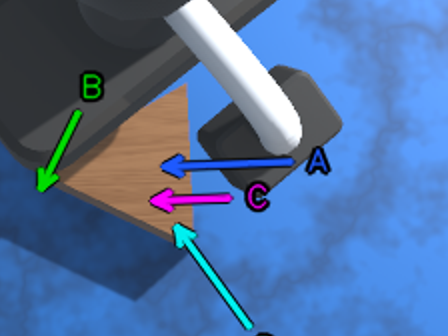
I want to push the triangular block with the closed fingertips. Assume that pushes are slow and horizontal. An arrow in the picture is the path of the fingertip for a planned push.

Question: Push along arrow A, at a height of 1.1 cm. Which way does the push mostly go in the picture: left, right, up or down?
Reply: left

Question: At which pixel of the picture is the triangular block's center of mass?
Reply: (138, 170)

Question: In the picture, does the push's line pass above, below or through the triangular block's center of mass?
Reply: Through it

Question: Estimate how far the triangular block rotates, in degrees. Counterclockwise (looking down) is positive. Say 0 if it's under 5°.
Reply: 0
